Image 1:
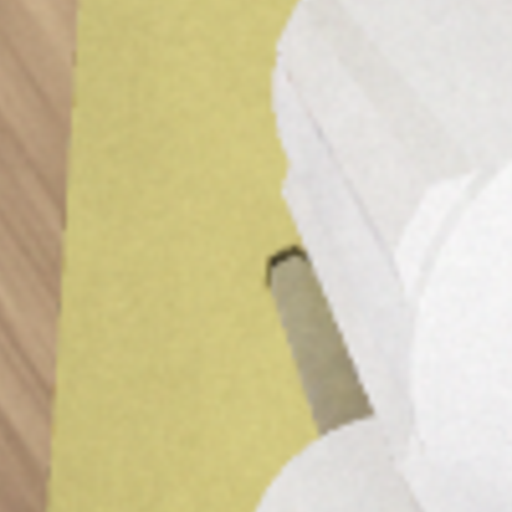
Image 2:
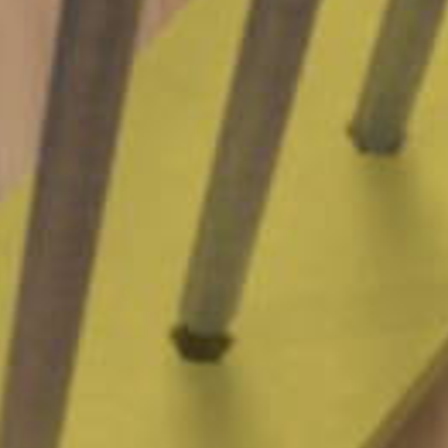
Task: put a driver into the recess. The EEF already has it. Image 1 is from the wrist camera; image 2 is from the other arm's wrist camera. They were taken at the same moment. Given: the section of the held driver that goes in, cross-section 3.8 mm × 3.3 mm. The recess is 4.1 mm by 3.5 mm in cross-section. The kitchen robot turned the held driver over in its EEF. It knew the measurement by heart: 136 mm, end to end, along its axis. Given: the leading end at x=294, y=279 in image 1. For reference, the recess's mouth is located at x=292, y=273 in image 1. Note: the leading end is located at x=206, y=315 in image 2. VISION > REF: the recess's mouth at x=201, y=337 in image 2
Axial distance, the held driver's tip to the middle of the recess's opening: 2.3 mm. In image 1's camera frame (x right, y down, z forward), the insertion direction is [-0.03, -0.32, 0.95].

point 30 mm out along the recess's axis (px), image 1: x=327, y=365
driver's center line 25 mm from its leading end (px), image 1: x=323, y=355
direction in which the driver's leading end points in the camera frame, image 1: [-0.03, -0.32, 0.95]
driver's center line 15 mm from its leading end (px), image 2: x=246, y=154
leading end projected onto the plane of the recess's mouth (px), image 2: x=200, y=337
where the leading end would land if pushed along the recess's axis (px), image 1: x=292, y=273
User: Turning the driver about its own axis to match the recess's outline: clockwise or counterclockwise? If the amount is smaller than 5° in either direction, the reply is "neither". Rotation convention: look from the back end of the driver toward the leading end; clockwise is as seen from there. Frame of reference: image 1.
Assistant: neither
